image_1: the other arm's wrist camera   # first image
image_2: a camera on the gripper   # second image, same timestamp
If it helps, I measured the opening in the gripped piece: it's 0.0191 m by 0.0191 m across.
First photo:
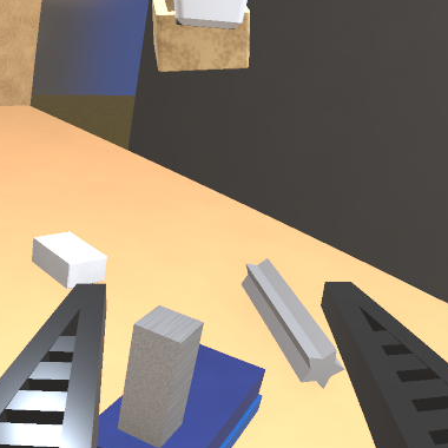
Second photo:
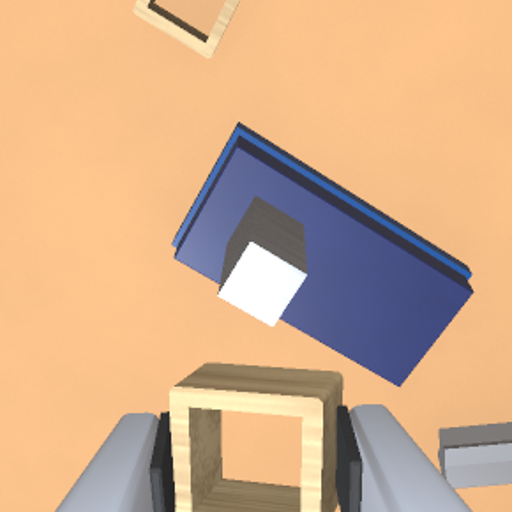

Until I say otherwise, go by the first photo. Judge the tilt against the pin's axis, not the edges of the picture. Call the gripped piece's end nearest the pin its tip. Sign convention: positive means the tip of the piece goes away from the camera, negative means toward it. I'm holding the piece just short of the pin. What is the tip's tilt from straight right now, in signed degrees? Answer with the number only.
16

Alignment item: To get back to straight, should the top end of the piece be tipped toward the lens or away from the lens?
The top end should be tipped 16° away from the lens.

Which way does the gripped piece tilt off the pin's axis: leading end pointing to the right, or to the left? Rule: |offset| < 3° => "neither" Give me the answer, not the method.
Right

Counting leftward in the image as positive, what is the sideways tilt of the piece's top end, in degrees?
9°

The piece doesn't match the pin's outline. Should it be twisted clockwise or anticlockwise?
clockwise

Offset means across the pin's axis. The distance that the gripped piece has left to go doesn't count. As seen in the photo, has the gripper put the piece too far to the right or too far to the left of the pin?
It has put it too far to the left.

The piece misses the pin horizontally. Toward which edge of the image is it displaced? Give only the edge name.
left

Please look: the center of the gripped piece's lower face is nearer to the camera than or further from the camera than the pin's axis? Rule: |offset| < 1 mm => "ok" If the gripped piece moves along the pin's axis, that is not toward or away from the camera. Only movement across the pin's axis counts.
Further

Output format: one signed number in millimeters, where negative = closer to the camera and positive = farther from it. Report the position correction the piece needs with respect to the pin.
-2.9

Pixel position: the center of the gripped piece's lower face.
[198, 54]

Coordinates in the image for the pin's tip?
[169, 323]

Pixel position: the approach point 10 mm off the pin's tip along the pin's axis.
[174, 297]

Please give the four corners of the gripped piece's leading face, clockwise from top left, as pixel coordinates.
[153, 43], [234, 40], [249, 68], [158, 72]

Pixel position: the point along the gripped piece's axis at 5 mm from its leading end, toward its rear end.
[198, 39]

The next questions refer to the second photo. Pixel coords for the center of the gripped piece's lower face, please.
[271, 435]

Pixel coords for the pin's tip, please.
[262, 285]

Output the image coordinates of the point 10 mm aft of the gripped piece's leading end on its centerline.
[255, 453]

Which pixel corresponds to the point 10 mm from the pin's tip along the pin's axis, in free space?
[261, 299]

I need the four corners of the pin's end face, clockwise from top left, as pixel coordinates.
[250, 241], [307, 274], [272, 327], [217, 295]

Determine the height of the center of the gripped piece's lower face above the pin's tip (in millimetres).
88.5

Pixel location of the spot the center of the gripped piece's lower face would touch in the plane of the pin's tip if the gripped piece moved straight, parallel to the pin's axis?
[275, 269]

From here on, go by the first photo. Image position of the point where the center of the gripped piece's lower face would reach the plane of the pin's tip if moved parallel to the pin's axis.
[156, 316]

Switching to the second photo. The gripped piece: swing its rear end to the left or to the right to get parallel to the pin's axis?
Right

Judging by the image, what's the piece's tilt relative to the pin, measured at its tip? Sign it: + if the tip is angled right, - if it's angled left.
15°
